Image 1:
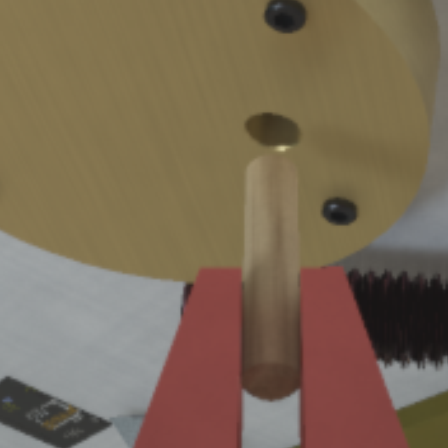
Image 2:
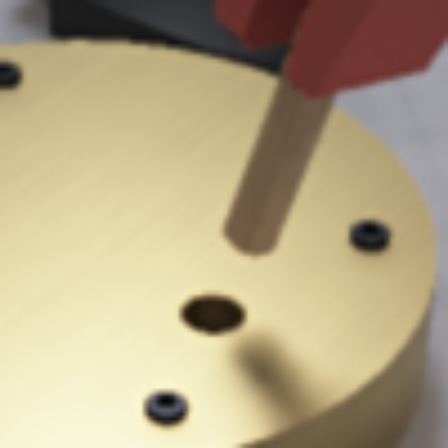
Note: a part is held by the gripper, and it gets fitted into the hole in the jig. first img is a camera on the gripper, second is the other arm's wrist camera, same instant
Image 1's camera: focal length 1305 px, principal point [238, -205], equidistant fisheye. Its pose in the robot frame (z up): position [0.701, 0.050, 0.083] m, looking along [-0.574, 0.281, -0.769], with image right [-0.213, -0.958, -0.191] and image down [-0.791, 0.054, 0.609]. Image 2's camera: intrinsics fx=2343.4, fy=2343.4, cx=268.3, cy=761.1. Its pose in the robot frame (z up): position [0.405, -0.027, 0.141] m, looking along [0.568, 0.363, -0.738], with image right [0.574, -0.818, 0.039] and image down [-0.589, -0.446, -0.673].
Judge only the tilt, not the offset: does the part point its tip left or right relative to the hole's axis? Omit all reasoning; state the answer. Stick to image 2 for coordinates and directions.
left
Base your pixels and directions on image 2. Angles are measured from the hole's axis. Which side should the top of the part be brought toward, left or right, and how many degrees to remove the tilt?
Left, 16.6°
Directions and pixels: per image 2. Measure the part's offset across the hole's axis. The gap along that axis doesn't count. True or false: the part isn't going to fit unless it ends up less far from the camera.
True
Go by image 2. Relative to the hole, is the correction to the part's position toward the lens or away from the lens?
Toward the lens
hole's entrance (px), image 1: [273, 131]
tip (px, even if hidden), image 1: [271, 169]
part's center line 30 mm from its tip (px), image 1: [271, 359]
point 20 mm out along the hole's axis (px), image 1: [242, 265]
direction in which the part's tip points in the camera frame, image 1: [0.02, -0.42, 0.91]
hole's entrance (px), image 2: [212, 314]
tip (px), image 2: [246, 244]
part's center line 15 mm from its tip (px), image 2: [293, 125]
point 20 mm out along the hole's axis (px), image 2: [217, 155]
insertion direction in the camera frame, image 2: [-0.04, 0.67, 0.74]
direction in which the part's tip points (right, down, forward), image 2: [-0.32, 0.66, 0.67]
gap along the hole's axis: 8.2 mm
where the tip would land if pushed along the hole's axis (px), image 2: [244, 306]
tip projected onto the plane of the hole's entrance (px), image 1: [283, 115]
